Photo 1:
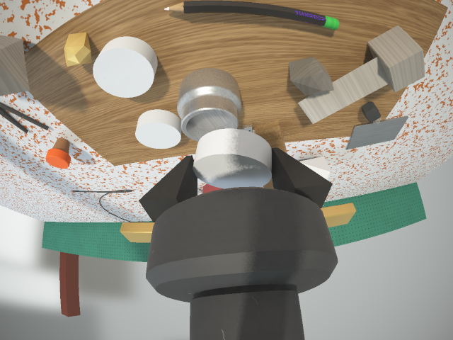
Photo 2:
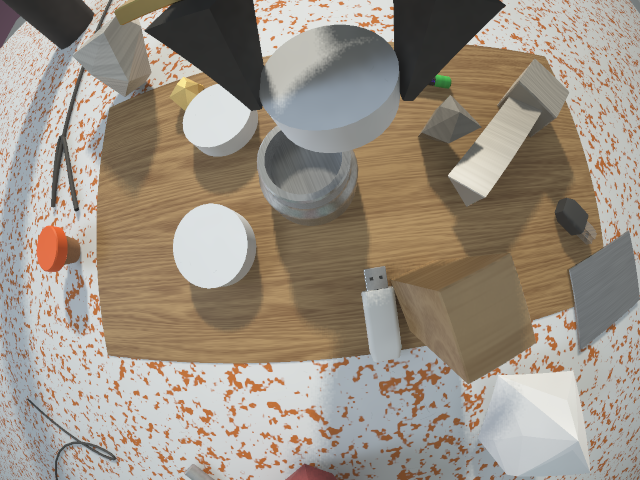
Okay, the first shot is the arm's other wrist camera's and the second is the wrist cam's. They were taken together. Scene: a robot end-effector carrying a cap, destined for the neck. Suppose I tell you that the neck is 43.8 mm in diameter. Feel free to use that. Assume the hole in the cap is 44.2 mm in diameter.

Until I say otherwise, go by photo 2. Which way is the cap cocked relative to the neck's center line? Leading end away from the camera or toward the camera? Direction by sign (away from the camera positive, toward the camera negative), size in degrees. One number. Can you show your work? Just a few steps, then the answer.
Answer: If it were straight, the cap would be seen about 34° from end-on
It's seen about 38° from end-on
Its rear end leans 38 - 34 = 4° away from the camera, so its leading end points toward the camera
Answer: -4

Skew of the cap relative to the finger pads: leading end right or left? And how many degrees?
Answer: Right, 10°

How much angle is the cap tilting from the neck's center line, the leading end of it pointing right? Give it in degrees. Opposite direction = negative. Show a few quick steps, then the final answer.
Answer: Leading end at [335, 97]
10 mm back along its center line: [329, 81]
If it were straight, that would be at [334, 81]
The difference has a component of 4.7 px left
At about 2.91 px/mm, that's 4.7 / 2.91 = 1.6 mm
Its rear end leans asin(1.6 / 10) = 9° that way, so its leading end points right
Answer: 9

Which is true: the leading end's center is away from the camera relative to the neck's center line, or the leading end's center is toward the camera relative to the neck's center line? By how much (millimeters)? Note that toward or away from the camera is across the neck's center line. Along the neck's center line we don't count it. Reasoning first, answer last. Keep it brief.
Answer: Photo 2: leading end at [335, 97], neck at [302, 156]
Photo 1: leading end at [234, 151], neck at [209, 127]
Let g be the gap along the axis, d the offset away from photo 2's camera, and s the offset to the right in photo 2
s ≈ 17.7 mm
In photo 2 it looks 17.4 mm out along the axis: 0.4 g + 0.91 d - 0.15 s = 17.4
In photo 1 it looks 15.6 mm out along the axis: 0.8 g - 0.58 d - 0.14 s = 15.6
Solving: g = 29.3 mm, d = 9.2 mm
Answer: Away, 9.2 mm

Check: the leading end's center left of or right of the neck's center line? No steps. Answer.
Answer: Right

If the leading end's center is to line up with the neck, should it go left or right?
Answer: Left
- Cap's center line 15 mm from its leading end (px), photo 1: [232, 173]
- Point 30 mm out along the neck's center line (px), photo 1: [210, 163]
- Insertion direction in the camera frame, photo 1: [-0.07, -0.91, 0.42]
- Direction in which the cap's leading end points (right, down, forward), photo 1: [0.11, -0.88, 0.45]
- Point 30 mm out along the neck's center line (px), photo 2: [291, 126]
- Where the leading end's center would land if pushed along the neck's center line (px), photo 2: [337, 131]
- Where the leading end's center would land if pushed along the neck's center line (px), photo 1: [230, 116]

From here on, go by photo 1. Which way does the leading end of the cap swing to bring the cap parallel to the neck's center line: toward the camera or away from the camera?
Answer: Toward

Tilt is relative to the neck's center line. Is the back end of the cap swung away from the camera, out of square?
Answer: No
